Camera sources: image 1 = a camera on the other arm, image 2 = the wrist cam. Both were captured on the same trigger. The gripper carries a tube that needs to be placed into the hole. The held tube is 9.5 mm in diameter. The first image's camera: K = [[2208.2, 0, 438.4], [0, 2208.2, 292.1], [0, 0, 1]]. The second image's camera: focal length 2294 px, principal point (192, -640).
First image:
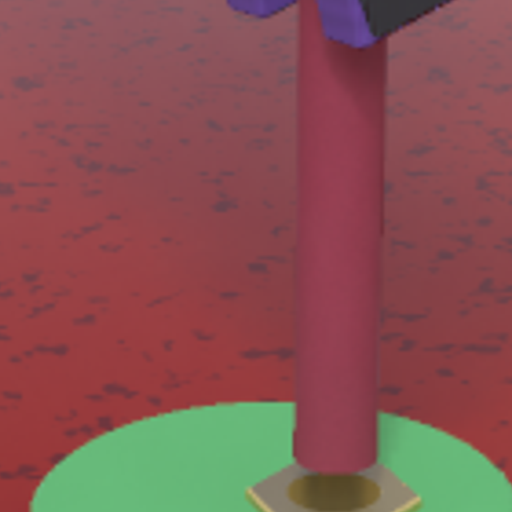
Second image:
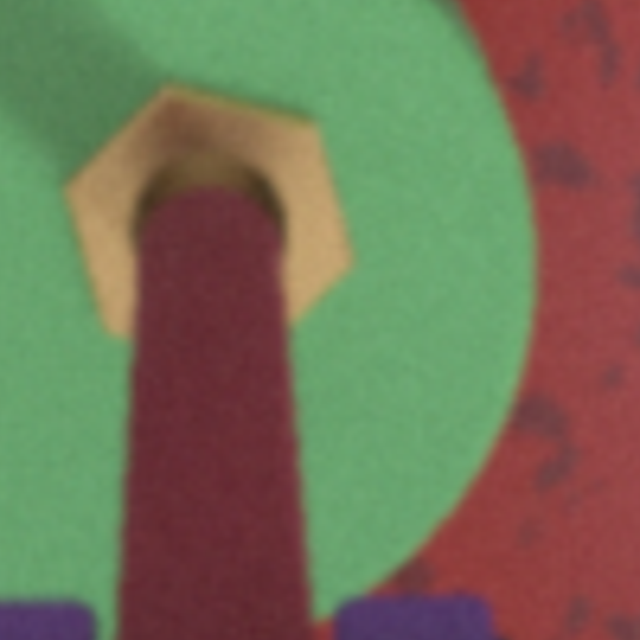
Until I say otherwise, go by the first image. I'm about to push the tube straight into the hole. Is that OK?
Yes. It's lined up and straight, so push it straight in.
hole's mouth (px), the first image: (334, 491)
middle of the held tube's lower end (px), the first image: (335, 456)
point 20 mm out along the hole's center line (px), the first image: (336, 326)
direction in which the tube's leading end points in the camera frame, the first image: [-0.03, 0.94, 0.34]
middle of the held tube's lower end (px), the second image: (209, 258)
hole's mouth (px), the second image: (209, 230)
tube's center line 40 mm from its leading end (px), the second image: (214, 631)
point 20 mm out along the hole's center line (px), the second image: (212, 381)
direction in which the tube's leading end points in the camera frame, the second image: [0.00, -0.05, 1.00]
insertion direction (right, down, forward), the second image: [0.00, -0.05, 1.00]
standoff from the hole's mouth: 4.4 mm
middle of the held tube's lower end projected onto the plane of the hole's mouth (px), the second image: (208, 228)
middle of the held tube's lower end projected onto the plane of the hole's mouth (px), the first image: (335, 491)

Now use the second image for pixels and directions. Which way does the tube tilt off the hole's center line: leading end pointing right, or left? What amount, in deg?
0 degrees

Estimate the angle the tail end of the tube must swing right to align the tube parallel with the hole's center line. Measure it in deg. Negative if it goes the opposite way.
0
